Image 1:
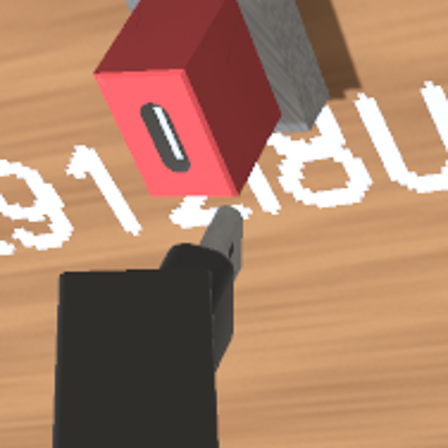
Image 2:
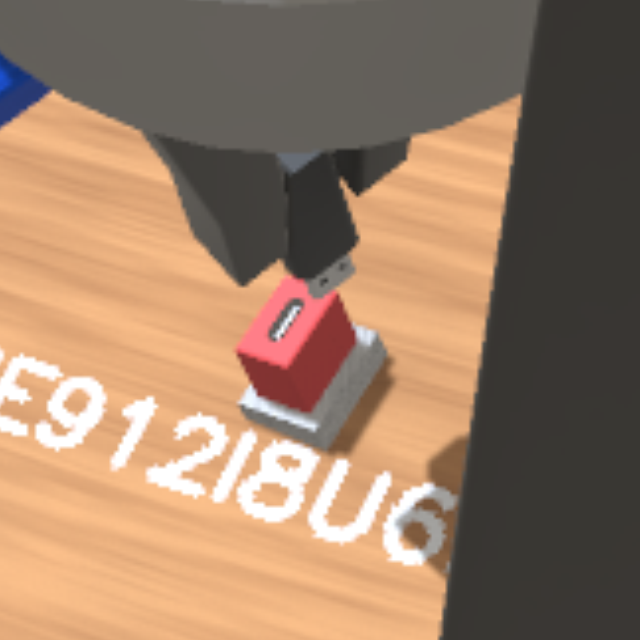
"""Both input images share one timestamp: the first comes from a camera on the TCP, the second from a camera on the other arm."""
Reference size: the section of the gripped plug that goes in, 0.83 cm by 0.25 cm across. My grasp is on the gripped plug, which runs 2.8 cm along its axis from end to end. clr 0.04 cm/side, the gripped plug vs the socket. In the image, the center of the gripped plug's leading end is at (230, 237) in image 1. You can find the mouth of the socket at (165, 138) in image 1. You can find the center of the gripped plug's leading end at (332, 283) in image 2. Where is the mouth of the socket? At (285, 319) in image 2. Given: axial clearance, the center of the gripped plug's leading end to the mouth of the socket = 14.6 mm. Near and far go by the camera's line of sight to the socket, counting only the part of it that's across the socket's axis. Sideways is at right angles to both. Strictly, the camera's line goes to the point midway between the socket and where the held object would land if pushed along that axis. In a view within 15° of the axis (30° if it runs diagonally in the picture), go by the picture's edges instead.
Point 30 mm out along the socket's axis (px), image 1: (37, 358)
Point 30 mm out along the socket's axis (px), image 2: (229, 197)
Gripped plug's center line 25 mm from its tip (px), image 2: (293, 173)
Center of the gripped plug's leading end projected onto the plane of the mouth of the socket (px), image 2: (357, 341)
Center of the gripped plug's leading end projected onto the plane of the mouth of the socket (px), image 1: (285, 131)

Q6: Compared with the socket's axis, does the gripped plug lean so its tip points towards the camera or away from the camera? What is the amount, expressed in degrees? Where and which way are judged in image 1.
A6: Away, 2°

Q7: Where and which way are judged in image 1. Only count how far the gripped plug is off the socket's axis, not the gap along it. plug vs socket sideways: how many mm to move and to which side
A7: 10 mm, left

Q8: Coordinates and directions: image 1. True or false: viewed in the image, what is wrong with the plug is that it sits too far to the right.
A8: True

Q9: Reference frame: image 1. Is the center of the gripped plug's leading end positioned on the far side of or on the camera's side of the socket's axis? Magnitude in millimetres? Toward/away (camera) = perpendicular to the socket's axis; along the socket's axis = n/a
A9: Camera's side, 9 mm

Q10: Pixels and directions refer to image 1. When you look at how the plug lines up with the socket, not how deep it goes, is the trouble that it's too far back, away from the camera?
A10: No

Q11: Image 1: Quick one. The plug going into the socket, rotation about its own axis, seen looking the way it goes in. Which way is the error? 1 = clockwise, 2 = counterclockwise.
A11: 1
